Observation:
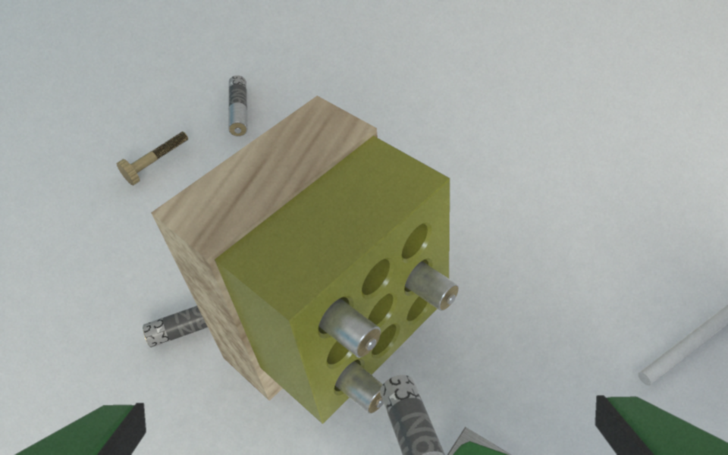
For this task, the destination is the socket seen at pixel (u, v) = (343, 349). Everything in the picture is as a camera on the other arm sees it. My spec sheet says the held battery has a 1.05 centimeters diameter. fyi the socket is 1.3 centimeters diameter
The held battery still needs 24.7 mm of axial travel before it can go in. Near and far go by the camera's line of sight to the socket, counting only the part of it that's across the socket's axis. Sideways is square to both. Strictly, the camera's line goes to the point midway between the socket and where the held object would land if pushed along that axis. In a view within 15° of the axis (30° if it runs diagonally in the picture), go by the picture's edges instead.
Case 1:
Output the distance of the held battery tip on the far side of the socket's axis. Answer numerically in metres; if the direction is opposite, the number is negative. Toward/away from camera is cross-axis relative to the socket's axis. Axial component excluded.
-0.0080

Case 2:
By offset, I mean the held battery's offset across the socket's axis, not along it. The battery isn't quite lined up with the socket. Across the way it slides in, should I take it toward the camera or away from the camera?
away

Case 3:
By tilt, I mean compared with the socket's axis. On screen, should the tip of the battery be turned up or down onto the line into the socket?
down

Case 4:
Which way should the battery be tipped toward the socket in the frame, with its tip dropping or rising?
dropping

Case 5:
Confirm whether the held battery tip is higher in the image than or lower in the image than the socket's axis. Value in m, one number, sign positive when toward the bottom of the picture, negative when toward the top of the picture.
-0.0013

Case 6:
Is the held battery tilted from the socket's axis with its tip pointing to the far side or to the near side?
far side

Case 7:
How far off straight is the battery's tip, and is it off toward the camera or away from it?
21.7°, away from the camera

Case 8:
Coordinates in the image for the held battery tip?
[396, 386]

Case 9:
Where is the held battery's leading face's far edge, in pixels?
[403, 395]

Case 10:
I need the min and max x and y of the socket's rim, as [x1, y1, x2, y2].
[328, 332, 357, 366]

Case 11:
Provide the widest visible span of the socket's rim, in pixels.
41 px

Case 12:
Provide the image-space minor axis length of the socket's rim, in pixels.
17 px

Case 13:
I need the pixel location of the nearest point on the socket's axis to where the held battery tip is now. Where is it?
[401, 395]

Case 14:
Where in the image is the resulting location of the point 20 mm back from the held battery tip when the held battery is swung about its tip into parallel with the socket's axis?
[451, 429]

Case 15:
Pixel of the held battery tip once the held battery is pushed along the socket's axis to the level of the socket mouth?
[337, 338]

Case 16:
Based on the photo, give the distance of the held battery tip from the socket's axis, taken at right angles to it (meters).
0.0081 m
